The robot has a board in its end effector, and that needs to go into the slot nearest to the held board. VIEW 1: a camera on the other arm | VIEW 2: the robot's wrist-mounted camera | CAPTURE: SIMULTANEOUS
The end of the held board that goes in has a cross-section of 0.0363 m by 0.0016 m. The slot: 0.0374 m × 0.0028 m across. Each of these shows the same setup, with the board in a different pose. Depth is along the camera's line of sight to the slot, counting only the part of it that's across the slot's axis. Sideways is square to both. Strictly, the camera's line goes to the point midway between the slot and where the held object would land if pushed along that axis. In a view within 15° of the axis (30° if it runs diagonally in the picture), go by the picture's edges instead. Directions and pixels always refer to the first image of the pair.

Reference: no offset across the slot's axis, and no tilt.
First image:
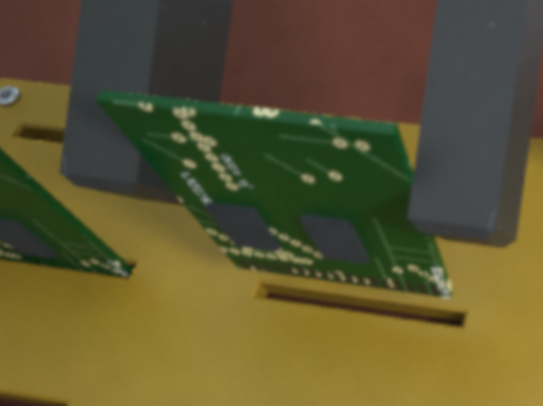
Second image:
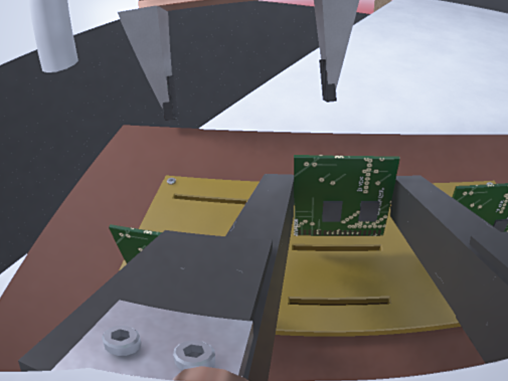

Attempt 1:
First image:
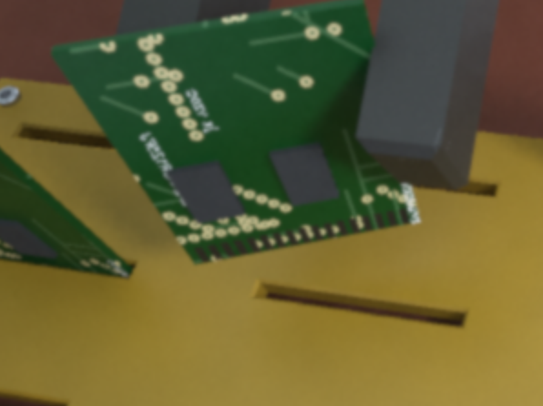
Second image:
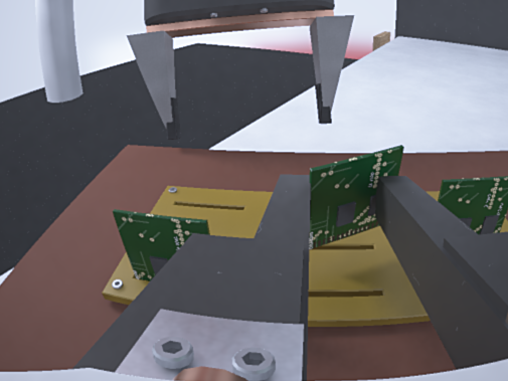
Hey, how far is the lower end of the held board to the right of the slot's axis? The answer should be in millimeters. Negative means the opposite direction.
-1.4

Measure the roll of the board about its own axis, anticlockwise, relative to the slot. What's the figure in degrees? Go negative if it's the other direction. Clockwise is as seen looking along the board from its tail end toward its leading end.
23.5

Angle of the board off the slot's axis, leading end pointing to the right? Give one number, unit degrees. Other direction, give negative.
-5.1

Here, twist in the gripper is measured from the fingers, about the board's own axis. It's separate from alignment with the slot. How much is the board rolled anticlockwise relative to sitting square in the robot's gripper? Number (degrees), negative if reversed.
23.5
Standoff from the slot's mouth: 11.1 mm

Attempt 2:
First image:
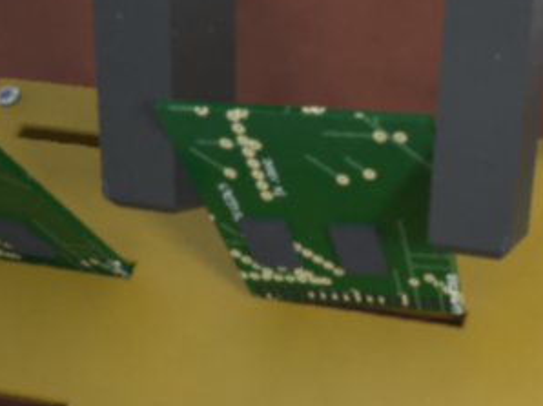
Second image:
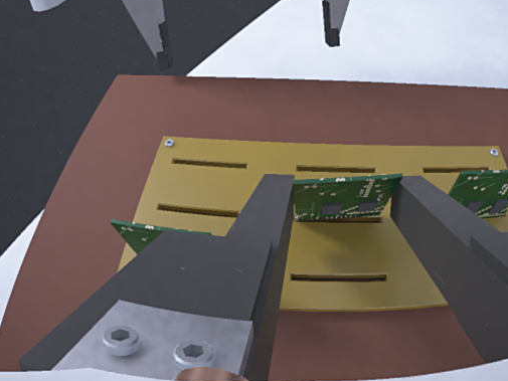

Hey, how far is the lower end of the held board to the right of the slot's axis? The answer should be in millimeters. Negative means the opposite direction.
0.0

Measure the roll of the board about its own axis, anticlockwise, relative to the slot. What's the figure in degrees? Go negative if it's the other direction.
4.9

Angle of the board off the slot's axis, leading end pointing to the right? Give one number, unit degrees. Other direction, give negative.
-7.6

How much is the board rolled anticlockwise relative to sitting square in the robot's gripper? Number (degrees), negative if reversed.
4.7
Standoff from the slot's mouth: 1.2 mm

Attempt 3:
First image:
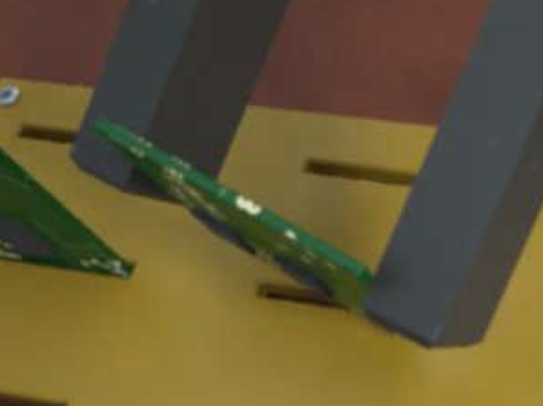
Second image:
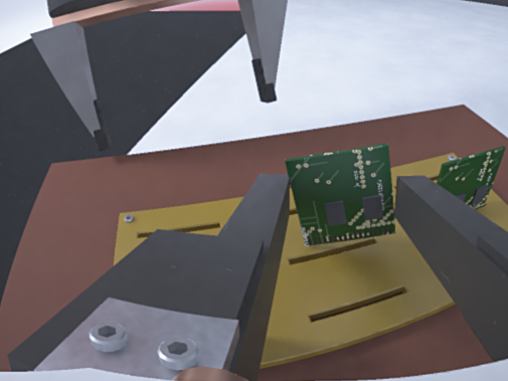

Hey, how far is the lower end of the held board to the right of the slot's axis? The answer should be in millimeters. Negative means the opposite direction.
-4.5

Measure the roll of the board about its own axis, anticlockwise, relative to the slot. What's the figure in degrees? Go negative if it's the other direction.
-18.6

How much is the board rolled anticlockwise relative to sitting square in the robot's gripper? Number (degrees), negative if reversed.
-0.9
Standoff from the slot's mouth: 4.8 mm
